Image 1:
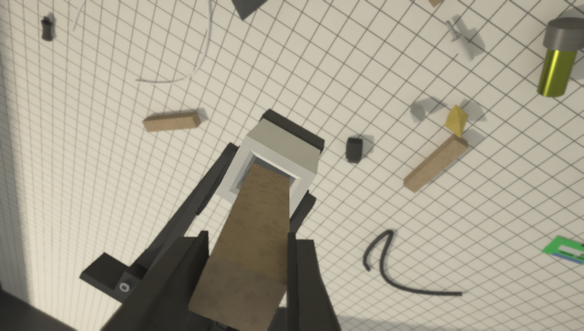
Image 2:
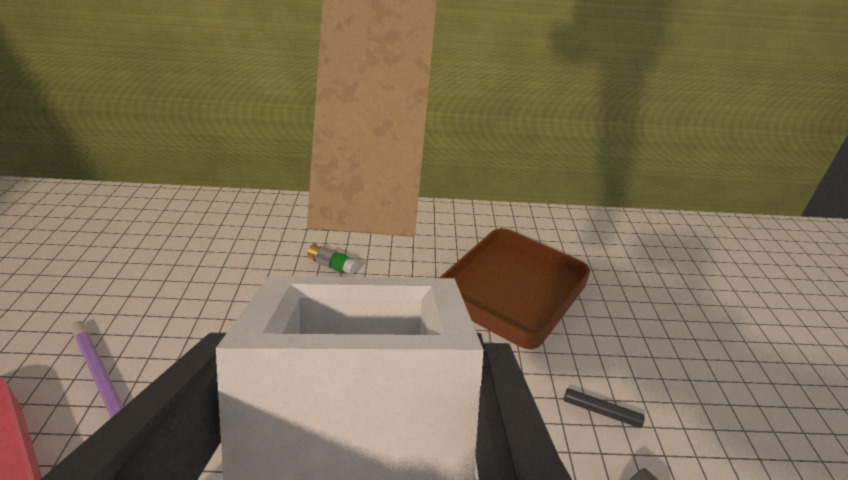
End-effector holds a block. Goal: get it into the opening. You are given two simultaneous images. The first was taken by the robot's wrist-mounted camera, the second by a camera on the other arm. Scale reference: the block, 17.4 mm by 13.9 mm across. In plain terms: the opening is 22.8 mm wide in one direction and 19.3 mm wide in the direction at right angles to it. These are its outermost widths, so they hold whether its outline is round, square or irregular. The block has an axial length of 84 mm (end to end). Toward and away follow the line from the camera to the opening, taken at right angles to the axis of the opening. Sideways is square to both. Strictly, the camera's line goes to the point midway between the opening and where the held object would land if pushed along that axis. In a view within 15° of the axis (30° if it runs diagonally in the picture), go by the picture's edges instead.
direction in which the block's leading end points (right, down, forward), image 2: [-0.09, 0.99, 0.10]
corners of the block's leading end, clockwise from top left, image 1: (252, 162), (289, 178), (276, 206), (239, 190)
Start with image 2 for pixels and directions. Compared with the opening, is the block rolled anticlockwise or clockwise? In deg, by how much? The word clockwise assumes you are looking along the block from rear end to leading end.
anticlockwise, 4°
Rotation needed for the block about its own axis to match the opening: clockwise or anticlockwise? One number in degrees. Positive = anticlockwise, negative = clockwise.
-4
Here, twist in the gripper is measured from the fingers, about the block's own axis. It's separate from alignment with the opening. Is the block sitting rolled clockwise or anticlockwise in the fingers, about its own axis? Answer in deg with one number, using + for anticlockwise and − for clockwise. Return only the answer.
-23
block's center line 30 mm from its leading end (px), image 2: (374, 52)
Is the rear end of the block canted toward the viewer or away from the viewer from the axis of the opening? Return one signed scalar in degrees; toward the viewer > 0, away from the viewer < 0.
-7
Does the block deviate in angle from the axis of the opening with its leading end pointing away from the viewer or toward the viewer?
toward
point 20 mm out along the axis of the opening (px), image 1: (255, 201)
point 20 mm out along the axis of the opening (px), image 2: (359, 189)
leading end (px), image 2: (360, 229)
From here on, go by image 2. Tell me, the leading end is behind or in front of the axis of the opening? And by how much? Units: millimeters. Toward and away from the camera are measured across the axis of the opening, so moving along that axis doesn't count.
behind, 5.2 mm
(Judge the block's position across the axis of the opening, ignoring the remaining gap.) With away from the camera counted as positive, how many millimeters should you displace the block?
-5.2 mm
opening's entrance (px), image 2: (358, 306)
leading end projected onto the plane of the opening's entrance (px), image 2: (359, 296)
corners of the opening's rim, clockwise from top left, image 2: (299, 287), (421, 289), (429, 329), (278, 328)
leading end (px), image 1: (264, 184)
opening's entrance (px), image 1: (264, 184)
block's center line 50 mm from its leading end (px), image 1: (253, 231)
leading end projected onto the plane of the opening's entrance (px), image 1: (269, 175)
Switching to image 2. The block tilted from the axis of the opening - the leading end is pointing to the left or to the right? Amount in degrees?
left, 4°
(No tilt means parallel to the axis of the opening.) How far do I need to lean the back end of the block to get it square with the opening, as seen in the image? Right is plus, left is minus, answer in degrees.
-4°
